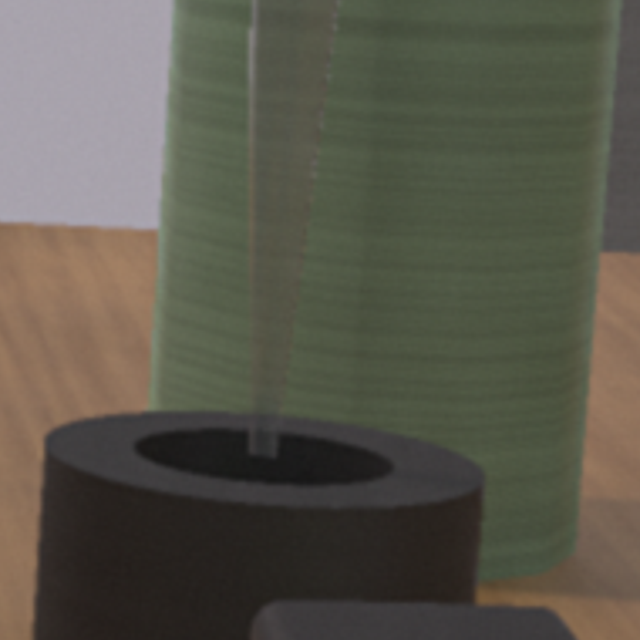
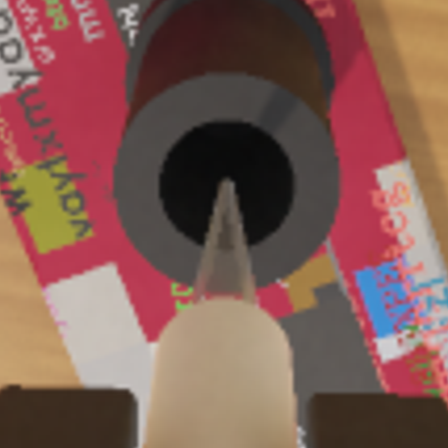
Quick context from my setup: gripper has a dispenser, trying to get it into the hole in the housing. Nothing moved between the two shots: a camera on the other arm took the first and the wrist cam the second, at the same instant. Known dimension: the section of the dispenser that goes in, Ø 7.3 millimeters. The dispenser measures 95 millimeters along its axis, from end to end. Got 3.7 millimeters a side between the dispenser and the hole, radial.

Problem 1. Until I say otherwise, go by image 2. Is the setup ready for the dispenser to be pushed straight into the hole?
Yes. It's lined up and straight, so guide it straight in.
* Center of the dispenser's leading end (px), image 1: (262, 453)
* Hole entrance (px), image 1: (262, 456)
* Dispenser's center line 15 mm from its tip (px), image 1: (281, 192)
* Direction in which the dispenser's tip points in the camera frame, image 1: [-0.05, 0.99, 0.12]
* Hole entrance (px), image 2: (227, 185)
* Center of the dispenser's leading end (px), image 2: (227, 186)
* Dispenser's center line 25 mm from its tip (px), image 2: (225, 266)
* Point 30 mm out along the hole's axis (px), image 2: (224, 285)
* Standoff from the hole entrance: 0.1 mm
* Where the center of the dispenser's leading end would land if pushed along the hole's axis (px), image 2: (227, 185)
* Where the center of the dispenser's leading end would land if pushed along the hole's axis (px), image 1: (262, 456)
